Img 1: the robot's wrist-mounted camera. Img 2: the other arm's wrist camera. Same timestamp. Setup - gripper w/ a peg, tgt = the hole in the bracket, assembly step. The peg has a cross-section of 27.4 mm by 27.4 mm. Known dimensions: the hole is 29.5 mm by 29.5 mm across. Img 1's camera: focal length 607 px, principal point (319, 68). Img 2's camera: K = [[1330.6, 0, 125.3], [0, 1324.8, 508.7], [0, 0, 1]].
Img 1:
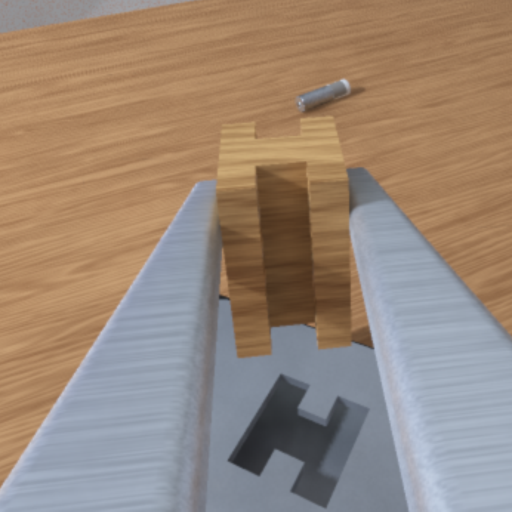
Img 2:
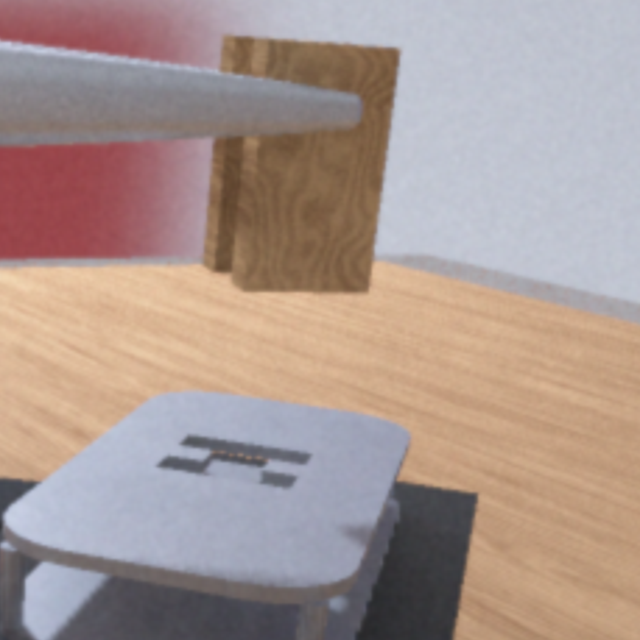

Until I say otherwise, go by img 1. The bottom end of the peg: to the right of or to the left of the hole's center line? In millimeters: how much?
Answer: Right, 1.1 mm
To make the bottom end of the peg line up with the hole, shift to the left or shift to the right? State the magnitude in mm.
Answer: Left, 1.1 mm
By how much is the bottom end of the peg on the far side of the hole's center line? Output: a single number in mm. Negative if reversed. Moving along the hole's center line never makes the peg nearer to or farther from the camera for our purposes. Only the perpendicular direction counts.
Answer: 5.6
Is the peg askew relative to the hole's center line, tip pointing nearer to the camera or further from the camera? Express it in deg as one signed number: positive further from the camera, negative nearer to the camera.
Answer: 1
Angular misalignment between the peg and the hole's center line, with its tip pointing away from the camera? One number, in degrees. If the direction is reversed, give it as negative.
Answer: 1
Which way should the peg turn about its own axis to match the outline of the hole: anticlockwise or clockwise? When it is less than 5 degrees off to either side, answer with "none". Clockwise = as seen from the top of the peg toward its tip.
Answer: Clockwise
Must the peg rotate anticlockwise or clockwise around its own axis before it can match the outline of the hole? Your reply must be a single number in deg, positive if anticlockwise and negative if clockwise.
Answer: -32
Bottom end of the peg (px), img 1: (291, 308)
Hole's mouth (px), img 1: (300, 433)
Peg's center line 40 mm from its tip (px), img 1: (282, 179)
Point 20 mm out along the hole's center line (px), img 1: (295, 383)
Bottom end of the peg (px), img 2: (282, 279)
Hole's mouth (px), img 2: (236, 460)
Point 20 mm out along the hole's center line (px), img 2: (246, 372)
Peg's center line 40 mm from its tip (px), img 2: (304, 83)
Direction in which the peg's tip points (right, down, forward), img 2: [-0.07, 0.94, 0.35]
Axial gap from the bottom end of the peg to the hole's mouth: 40.7 mm
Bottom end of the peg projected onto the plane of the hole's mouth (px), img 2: (262, 461)
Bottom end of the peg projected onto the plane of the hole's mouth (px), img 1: (302, 414)
